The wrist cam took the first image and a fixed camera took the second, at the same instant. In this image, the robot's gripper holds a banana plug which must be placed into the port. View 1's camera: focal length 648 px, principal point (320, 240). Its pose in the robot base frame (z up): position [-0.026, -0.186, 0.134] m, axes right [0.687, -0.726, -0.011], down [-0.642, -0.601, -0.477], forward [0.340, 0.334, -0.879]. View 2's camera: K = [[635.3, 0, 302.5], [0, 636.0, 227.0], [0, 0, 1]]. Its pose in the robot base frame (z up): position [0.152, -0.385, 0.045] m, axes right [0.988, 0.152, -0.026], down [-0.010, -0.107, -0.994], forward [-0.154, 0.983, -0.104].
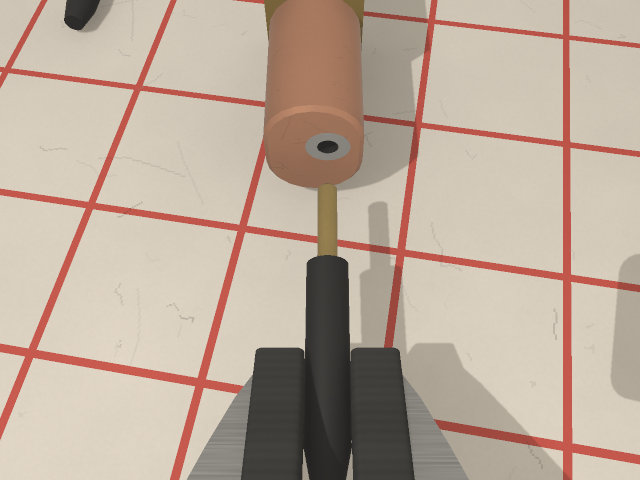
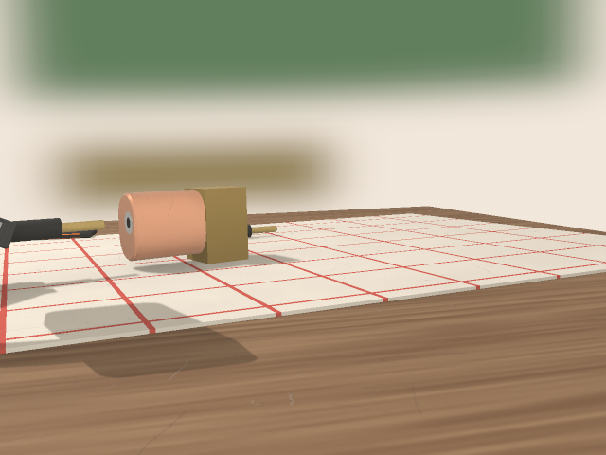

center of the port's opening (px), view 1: (327, 146)
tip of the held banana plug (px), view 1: (327, 186)
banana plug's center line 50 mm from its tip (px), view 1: (327, 432)
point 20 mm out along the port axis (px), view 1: (328, 227)
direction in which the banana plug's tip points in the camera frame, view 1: [0.00, -0.88, 0.48]
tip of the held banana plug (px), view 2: (104, 224)
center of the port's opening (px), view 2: (128, 222)
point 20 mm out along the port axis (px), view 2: (81, 226)
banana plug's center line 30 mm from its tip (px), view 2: (28, 230)
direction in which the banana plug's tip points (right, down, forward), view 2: [0.82, -0.08, 0.56]
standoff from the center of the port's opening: 0.010 m
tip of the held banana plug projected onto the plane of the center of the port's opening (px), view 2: (128, 222)
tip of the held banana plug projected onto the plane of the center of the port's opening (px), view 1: (327, 146)

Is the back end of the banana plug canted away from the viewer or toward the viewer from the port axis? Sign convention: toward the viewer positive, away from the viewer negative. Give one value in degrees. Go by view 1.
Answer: 0

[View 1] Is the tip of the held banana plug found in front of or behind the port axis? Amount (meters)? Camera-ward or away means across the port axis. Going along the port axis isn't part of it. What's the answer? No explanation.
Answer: 0.000 m
